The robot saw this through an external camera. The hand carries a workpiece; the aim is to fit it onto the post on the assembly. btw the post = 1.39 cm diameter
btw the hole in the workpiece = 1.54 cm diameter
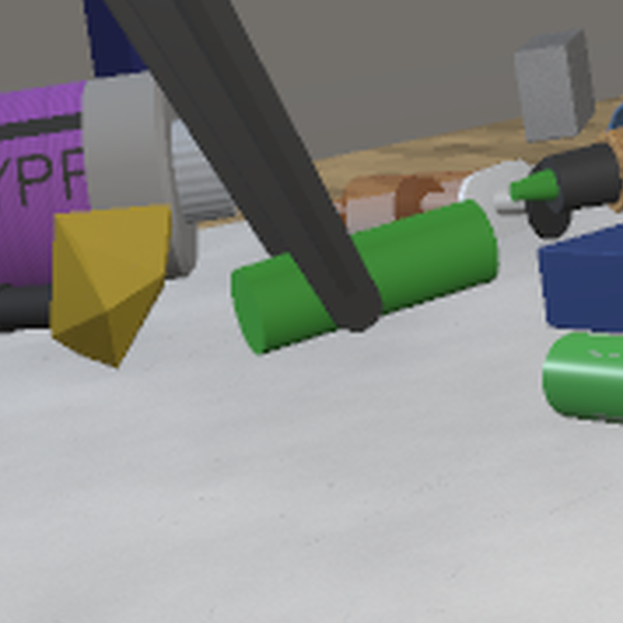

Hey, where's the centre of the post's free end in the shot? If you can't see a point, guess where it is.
(512, 192)

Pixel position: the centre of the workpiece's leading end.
(481, 240)

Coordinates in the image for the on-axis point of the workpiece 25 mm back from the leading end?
(373, 273)

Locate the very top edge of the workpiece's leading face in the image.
(469, 198)

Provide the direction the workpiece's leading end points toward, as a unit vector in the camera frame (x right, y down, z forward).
[0.87, -0.23, 0.45]

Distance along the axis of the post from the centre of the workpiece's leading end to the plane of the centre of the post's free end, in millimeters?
9 mm

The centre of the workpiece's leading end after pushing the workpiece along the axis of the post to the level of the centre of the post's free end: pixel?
(521, 231)

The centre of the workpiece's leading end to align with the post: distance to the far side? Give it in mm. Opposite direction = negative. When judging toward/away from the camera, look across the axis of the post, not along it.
1

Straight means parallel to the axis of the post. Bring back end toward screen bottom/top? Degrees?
Toward screen top, 4.7°

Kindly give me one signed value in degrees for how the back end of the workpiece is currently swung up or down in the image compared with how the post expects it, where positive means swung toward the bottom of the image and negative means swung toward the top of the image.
+4.7°

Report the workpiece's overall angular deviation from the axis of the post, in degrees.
4.9
